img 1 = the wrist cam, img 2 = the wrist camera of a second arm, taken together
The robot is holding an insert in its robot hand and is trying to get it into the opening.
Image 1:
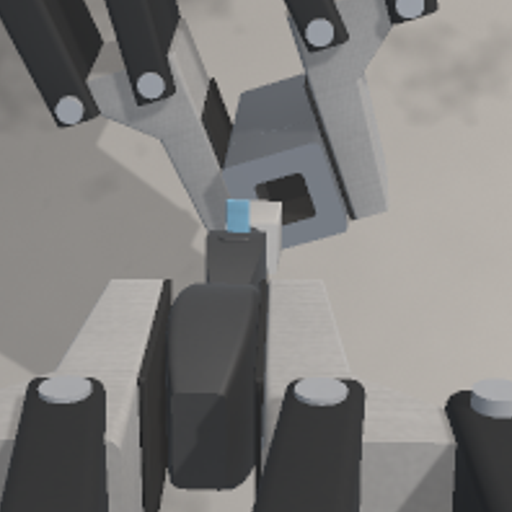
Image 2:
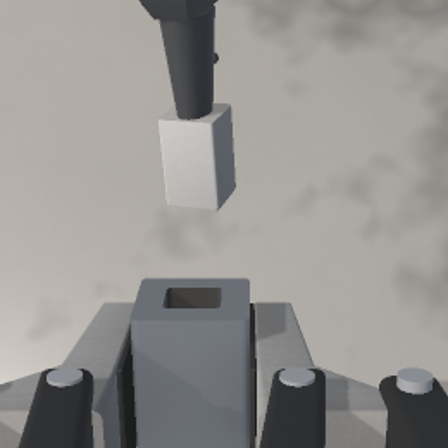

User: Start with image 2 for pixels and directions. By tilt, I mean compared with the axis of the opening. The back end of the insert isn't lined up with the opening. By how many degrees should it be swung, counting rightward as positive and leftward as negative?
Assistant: +3°
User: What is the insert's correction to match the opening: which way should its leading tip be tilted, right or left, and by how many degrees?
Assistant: Left, 3 degrees
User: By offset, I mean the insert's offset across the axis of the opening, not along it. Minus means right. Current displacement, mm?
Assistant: -1.7 mm
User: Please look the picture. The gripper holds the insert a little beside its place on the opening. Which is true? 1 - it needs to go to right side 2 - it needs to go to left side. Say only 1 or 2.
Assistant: 2
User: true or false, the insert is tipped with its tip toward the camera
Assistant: false
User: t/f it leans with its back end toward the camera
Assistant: true
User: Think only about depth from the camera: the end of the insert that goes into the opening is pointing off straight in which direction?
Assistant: Away from the camera
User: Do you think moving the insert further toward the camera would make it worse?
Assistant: Yes
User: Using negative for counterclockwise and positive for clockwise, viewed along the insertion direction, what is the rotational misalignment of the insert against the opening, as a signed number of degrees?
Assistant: +18°
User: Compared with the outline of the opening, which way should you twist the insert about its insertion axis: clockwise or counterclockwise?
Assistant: Twist it counterclockwise.
